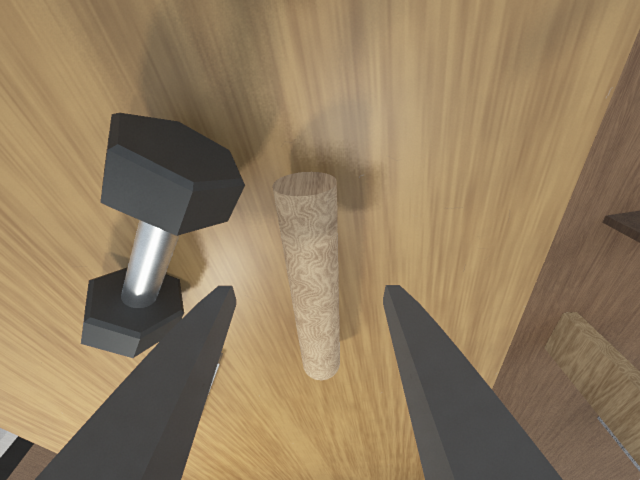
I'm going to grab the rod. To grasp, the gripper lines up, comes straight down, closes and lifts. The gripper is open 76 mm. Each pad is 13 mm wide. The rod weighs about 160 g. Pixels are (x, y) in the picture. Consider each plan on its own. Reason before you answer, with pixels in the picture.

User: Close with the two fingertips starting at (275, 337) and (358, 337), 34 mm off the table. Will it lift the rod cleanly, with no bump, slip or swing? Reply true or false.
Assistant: Way in: clear.
The fingers overlap it by 7 mm from their tips.
They meet a corner or a slope.
That's too steep for friction to hold.
Answer: false

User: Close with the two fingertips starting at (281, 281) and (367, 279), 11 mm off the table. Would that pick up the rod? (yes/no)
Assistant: Way in: clear.
The fingers overlap it by 30 mm from their tips.
Width at the pads: 40 mm
Once gripped, the pads press on it head-on.
Weight: about 160 g
Center of mass: (315, 295), 9 mm horizontally from the middle of where it's gripped
The pads can hold that.
Answer: yes

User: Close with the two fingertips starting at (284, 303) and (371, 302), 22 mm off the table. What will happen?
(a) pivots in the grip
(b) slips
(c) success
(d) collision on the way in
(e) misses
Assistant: Way in: clear.
The fingers overlap it by 19 mm from their tips.
Width at the pads: 40 mm
Once gripped, the pads press on it about 5° from head-on.
Weight: about 160 g
Center of mass: (315, 295), 7 mm horizontally from the middle of where it's gripped
The pads can hold that.
Answer: c

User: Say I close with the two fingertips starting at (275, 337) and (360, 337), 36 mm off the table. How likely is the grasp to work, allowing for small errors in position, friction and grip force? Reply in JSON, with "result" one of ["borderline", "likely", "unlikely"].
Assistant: Way in: clear.
The fingers overlap it by 5 mm from their tips.
They meet a corner or a slope.
That's too steep for friction to hold.
Answer: {"result": "unlikely"}

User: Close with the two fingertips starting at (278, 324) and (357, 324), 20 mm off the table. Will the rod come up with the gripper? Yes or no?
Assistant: Way in: clear.
The fingers overlap it by 21 mm from their tips.
Width at the pads: 40 mm
Once gripped, the pads press on it head-on.
Weight: about 160 g
Center of mass: (315, 295), 40 mm horizontally from the middle of where it's gripped
The pads can hold that.
Answer: Yes

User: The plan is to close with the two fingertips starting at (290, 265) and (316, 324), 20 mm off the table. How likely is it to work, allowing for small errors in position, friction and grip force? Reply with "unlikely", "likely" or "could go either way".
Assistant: Way in: a finger hits the rod at (317, 343).
Answer: unlikely
